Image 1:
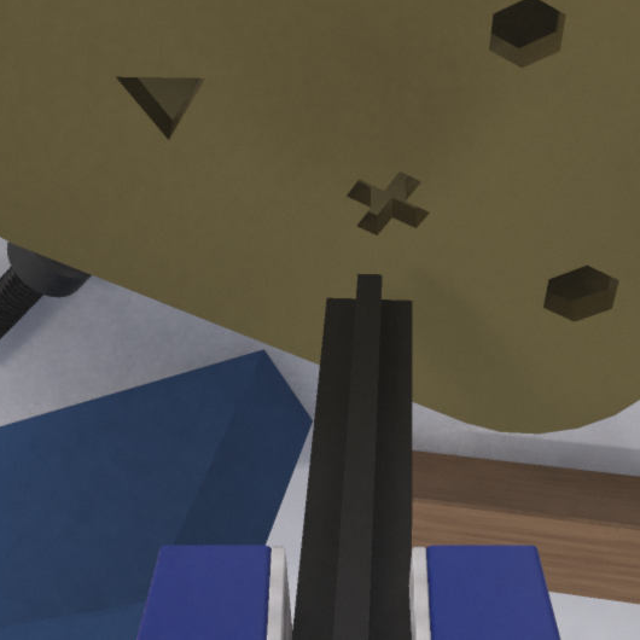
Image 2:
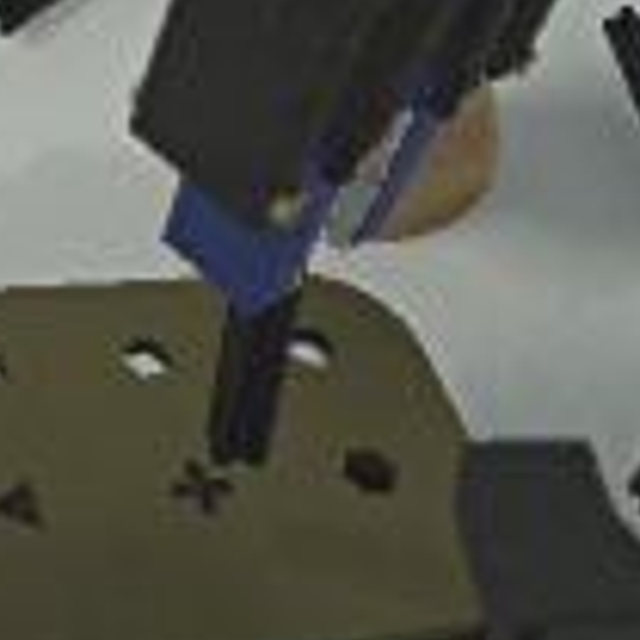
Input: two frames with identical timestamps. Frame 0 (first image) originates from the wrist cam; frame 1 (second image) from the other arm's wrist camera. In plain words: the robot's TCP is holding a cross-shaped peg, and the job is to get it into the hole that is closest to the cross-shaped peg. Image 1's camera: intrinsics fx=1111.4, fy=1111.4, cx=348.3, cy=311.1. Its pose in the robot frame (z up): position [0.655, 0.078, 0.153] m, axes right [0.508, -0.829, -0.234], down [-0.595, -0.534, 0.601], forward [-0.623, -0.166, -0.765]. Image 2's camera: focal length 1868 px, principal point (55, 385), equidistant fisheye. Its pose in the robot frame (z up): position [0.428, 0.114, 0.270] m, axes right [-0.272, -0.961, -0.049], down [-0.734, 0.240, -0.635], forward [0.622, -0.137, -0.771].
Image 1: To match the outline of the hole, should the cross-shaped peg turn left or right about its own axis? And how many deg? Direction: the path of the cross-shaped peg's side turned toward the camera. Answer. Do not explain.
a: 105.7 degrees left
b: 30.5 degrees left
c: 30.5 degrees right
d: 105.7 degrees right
c

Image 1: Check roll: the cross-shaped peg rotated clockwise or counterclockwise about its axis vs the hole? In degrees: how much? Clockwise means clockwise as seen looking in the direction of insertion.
counterclockwise, 30.5 degrees

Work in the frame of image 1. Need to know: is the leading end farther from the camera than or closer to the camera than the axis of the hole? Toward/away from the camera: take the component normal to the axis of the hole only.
farther

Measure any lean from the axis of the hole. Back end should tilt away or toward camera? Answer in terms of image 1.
away

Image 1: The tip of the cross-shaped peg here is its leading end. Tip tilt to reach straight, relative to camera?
8.2° toward the camera.

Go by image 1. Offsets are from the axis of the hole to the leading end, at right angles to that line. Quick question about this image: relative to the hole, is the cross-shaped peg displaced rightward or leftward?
It's displaced leftward.

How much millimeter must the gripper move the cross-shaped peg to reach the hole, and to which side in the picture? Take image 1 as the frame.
2.3 mm to the right

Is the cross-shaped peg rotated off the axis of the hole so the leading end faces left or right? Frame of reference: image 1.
right

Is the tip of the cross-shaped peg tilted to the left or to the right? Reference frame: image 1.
The tip is tilted to the right.
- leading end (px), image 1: (369, 308)
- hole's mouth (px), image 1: (388, 204)
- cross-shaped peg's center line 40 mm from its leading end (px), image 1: (354, 601)
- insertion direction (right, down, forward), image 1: [0.01, -0.72, 0.70]
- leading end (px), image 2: (235, 449)
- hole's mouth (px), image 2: (202, 488)
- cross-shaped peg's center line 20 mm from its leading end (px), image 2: (256, 342)
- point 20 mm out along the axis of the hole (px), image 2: (238, 397)
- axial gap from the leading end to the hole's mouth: 13.8 mm
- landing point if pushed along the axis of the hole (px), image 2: (210, 510)
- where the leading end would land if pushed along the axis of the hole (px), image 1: (369, 226)

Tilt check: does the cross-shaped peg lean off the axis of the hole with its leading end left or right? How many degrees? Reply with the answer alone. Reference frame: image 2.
right, 8.2 degrees

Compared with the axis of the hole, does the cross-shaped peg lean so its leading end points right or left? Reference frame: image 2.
right
